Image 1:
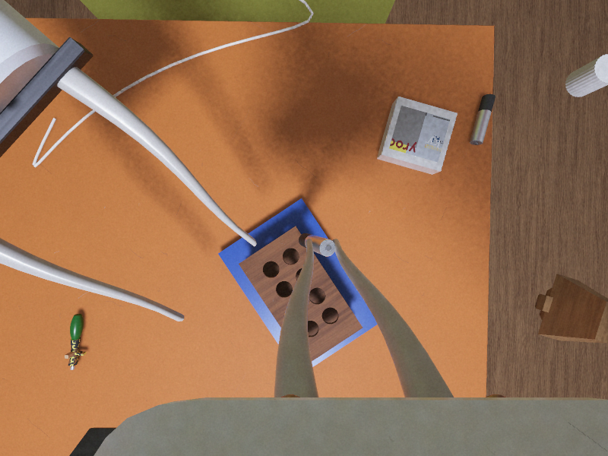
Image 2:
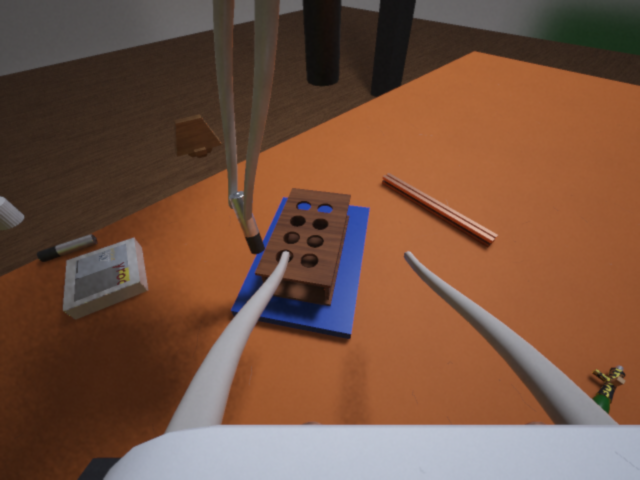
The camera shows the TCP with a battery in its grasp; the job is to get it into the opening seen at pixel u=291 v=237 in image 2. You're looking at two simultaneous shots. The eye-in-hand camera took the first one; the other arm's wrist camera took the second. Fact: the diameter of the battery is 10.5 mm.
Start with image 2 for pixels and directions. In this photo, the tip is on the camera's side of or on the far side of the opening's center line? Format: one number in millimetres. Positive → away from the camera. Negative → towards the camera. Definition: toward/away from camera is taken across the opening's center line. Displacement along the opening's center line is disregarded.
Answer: -14
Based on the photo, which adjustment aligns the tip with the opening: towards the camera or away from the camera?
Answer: Away
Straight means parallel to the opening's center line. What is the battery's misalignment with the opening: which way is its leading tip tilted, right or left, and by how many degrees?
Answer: Right, 5 degrees
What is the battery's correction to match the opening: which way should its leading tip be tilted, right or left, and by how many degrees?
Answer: Left, 5 degrees
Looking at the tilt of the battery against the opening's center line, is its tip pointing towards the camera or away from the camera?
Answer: Towards
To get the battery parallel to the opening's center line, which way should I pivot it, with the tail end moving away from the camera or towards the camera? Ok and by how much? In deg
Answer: Towards, 16°
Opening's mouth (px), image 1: (304, 276)
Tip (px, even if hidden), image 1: (305, 239)
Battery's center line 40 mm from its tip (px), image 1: (325, 247)
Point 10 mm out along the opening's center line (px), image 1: (304, 278)
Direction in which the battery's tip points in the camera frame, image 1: [-0.29, -0.07, 0.96]
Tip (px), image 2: (258, 250)
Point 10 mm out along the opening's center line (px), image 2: (290, 228)
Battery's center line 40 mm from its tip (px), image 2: (239, 200)
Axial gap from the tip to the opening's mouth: 10 mm
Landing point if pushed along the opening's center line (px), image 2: (260, 258)
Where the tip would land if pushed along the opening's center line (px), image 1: (304, 239)
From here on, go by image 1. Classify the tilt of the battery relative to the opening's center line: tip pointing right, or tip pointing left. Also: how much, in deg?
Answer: Left, 17°
